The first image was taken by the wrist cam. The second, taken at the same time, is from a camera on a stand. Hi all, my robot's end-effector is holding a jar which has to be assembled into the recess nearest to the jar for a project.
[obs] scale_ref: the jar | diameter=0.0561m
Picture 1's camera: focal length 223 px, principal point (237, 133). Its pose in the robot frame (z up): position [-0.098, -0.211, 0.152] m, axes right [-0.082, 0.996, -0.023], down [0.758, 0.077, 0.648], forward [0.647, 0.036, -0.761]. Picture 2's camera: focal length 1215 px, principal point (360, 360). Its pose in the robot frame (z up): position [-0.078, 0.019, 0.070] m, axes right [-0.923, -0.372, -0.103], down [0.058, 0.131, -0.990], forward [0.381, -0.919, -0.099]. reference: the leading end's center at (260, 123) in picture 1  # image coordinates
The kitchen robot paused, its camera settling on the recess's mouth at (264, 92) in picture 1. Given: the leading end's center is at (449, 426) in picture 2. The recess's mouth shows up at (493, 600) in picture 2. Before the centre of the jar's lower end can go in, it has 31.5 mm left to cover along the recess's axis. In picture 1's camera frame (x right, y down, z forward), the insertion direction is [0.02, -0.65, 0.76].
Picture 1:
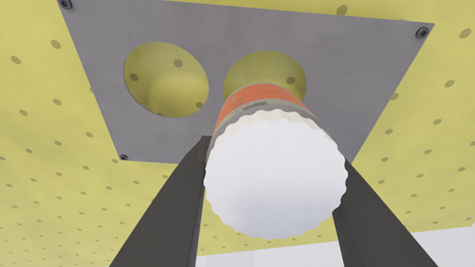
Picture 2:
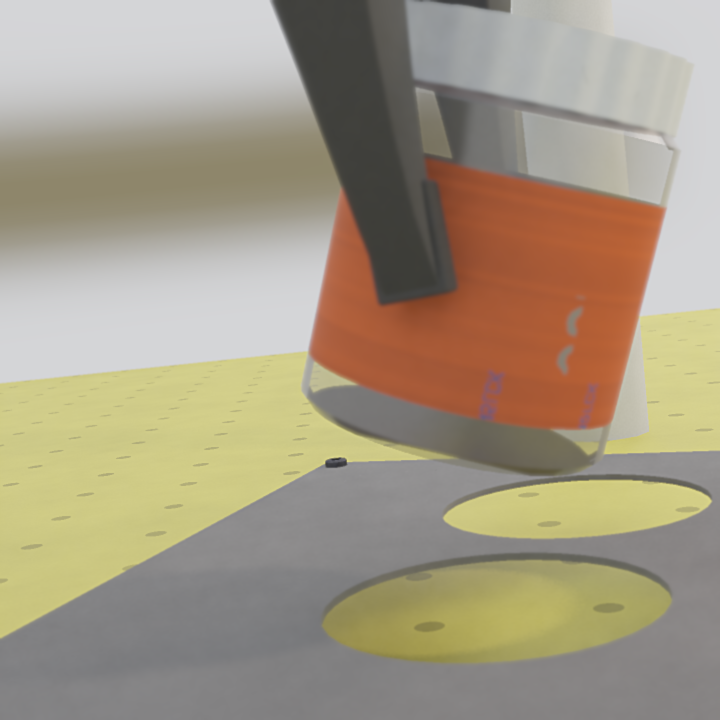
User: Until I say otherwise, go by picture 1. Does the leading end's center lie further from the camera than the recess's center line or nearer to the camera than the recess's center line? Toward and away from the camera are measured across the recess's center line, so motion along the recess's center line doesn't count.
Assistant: further
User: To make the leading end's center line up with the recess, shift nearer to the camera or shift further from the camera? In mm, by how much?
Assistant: nearer, 5.3 mm
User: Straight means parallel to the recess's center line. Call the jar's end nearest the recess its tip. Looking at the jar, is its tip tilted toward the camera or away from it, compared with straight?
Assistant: away
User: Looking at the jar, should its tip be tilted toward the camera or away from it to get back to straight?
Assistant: toward
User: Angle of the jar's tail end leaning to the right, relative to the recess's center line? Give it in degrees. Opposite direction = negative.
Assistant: 3
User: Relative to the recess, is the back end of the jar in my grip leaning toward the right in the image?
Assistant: Yes
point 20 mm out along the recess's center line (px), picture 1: (266, 106)
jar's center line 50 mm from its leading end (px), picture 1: (268, 159)
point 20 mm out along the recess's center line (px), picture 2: (483, 492)
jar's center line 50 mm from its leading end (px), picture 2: (511, 155)
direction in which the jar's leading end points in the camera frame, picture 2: [-0.20, 0.96, 0.19]
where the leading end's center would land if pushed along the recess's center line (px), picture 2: (465, 593)
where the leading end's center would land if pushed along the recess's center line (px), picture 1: (258, 98)
